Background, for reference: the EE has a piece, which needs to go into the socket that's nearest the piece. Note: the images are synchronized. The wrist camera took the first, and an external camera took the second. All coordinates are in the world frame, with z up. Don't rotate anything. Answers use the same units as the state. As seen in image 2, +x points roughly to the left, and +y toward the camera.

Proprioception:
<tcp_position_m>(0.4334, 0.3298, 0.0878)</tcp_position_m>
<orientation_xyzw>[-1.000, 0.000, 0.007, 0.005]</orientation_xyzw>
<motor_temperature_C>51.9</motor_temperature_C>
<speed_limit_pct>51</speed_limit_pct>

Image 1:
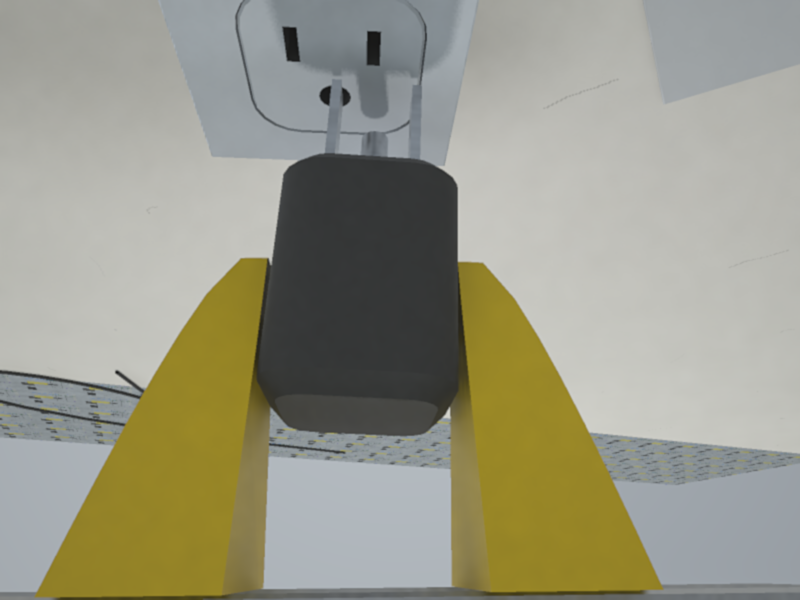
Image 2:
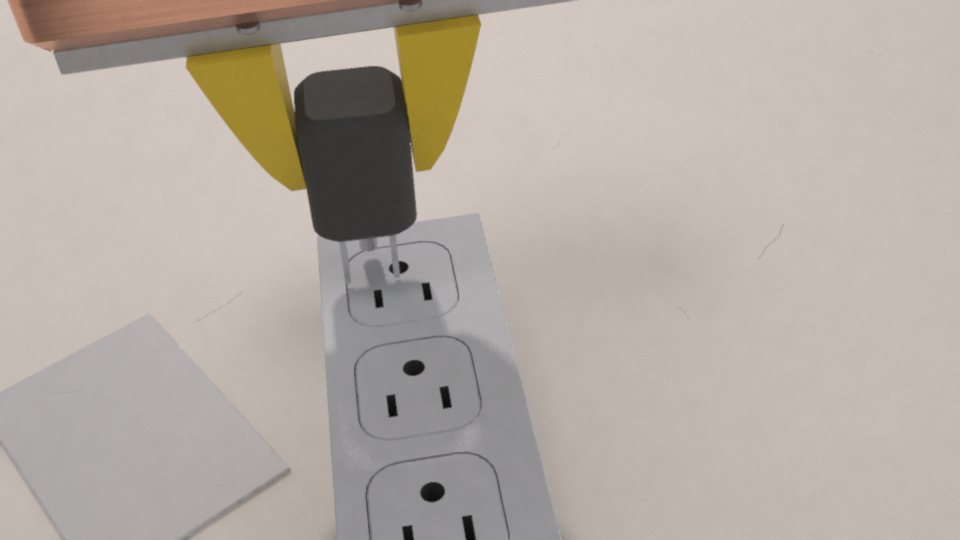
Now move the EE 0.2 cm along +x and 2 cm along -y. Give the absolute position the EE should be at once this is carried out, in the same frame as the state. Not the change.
(0.4354, 0.3098, 0.0878)
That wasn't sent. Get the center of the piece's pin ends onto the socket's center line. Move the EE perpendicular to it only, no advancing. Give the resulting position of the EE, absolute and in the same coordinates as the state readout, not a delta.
(0.4263, 0.3359, 0.0878)
